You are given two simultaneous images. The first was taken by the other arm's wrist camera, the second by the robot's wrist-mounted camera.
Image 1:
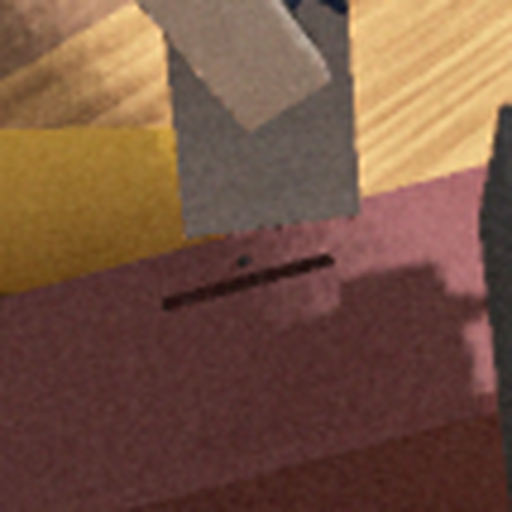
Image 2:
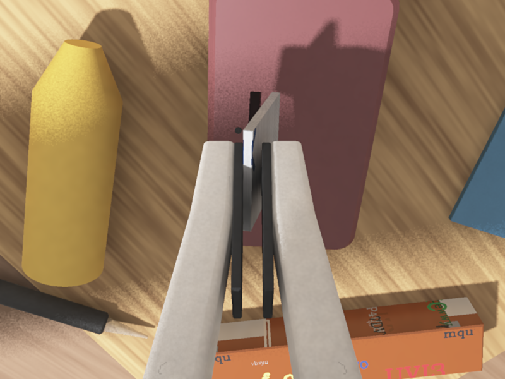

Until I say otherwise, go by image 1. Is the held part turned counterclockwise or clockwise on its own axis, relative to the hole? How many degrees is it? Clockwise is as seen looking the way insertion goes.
3° counterclockwise
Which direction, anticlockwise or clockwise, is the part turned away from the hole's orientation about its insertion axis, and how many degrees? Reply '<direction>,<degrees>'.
anticlockwise,3
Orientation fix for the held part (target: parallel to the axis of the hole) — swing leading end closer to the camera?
No
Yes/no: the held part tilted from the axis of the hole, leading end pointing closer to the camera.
Yes
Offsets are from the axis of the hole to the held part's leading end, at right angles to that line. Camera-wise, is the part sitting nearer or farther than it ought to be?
nearer
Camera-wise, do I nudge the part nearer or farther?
farther
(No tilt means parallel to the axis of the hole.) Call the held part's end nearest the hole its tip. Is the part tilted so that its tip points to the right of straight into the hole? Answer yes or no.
no
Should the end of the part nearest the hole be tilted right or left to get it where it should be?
right
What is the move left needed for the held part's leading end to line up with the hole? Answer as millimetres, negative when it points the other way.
5.8
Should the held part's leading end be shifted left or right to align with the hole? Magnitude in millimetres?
5.8 mm left
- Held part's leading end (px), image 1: (273, 224)
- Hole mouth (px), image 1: (247, 281)
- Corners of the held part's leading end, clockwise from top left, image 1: (184, 232), (359, 209), (361, 216), (186, 239)
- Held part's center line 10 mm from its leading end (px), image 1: (267, 156)
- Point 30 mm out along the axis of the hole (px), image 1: (191, 116)
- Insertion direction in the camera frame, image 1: [0.27, 0.74, 0.62]
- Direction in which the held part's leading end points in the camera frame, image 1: [0.10, 0.90, 0.43]
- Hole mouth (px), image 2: (253, 130)
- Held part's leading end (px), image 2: (274, 136)
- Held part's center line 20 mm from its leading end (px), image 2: (258, 163)
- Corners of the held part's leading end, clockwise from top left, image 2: (272, 91), (280, 92), (276, 178), (269, 177)
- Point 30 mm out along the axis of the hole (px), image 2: (253, 192)
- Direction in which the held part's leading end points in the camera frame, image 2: [0.22, -0.40, 0.89]
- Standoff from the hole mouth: 12.9 mm
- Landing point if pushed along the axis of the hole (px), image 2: (273, 112)
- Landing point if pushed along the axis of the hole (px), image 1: (295, 293)
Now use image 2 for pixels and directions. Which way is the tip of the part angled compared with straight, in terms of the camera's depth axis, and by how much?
Away from the camera, 12°
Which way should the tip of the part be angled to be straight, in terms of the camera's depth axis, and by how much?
Toward the camera, 12°
